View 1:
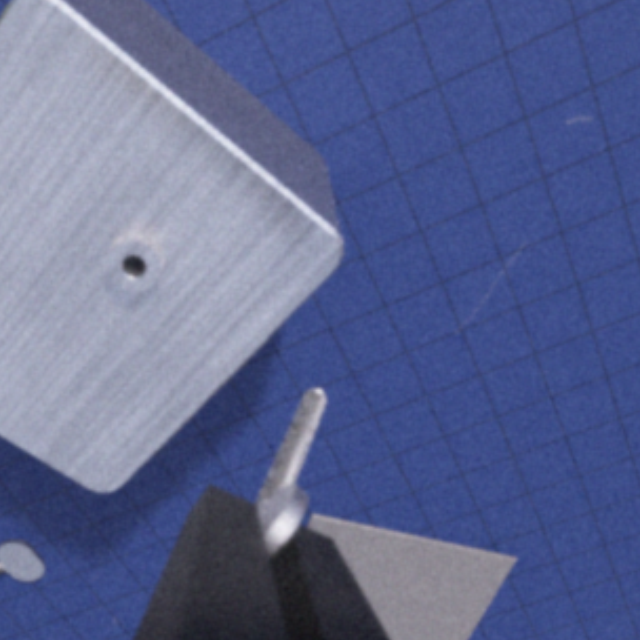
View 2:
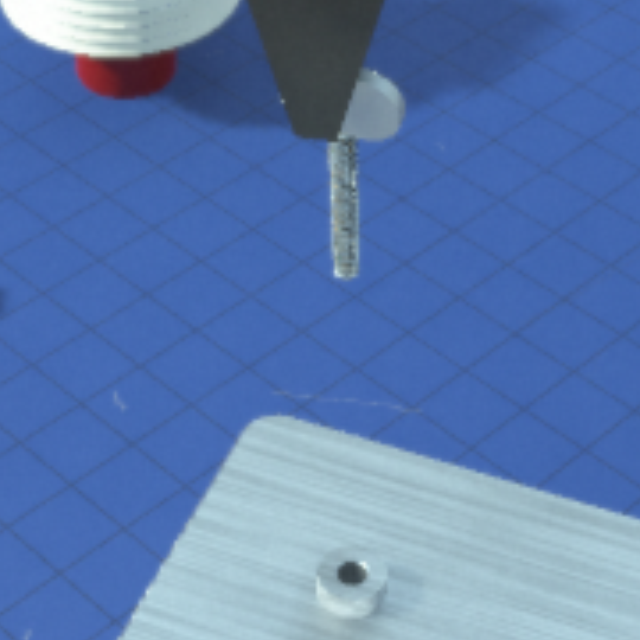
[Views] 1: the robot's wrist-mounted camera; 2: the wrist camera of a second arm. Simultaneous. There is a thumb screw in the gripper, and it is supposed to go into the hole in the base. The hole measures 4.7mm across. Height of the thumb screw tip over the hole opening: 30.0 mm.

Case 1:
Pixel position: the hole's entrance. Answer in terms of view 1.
(134, 266)
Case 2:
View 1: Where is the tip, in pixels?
(315, 398)
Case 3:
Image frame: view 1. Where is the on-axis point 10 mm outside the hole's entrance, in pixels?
(127, 290)
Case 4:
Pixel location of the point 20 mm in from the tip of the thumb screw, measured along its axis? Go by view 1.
(290, 457)
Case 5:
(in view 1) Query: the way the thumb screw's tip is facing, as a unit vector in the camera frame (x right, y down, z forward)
[0.24, -0.40, 0.89]
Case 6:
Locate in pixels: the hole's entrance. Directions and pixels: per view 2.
(352, 572)
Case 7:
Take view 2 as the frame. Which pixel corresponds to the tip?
(346, 269)
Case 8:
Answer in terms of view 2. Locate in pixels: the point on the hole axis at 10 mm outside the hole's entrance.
(354, 528)
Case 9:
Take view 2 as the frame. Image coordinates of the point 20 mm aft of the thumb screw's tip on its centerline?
(344, 190)
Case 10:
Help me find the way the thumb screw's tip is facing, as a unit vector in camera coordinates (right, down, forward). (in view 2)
[0.06, 0.48, 0.88]
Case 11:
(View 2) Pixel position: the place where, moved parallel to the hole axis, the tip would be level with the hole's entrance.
(341, 409)
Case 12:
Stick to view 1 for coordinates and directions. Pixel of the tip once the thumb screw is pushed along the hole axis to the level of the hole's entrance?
(306, 313)
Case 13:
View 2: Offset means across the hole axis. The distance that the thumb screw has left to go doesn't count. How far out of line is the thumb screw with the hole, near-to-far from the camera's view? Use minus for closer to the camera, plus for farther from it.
+34.2 mm
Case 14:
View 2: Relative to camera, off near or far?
Far
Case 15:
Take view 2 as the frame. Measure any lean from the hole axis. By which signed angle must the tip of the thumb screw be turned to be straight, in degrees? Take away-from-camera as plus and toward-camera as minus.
-16°
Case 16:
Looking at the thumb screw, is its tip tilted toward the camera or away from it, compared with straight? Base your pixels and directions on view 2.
away
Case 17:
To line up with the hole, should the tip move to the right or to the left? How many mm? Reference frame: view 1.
left, 33.7 mm
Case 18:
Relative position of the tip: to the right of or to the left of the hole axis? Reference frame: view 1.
right
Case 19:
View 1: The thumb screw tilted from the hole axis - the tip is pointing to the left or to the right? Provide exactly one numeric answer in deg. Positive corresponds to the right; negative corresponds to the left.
14
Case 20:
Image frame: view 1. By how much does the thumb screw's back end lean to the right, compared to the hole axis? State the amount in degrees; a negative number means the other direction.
-14
